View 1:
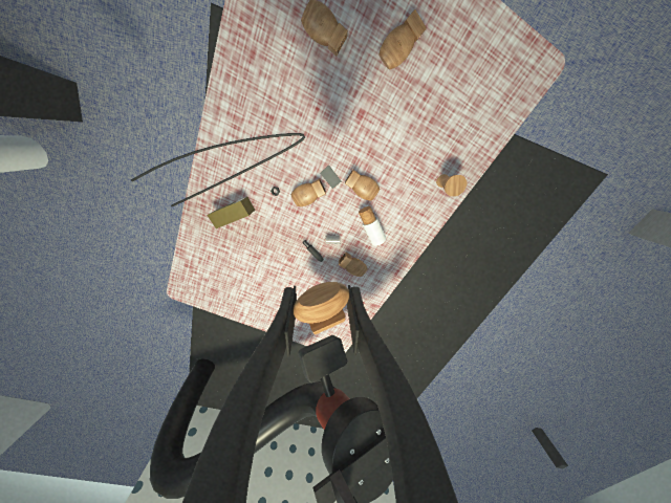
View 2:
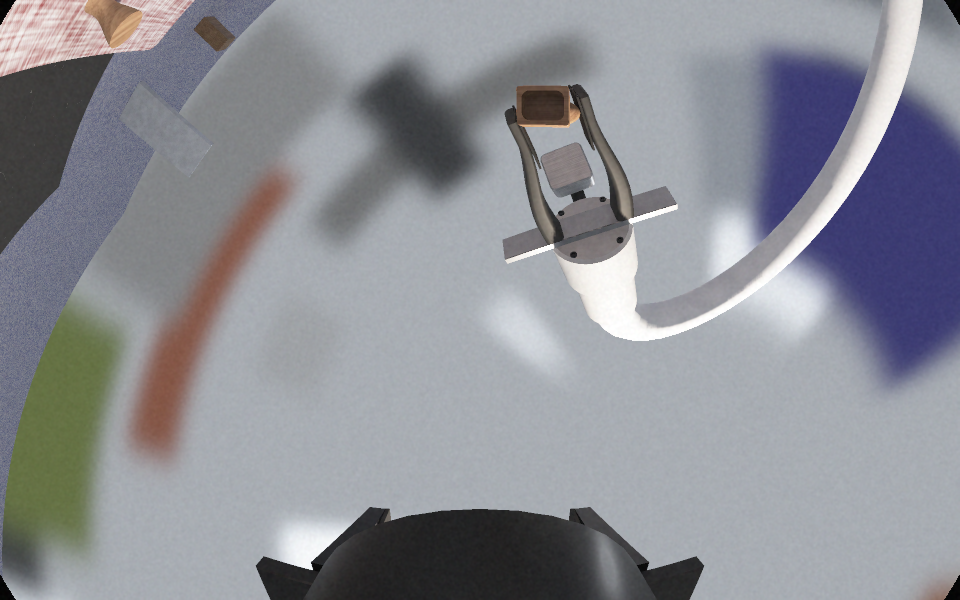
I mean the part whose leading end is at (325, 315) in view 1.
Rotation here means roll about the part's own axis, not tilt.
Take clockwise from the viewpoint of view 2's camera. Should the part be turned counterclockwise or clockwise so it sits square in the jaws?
counterclockwise

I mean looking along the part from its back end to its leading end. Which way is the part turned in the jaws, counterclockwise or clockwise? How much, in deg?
counterclockwise, 22 degrees

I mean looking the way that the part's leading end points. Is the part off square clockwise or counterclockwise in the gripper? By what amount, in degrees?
counterclockwise, 22 degrees
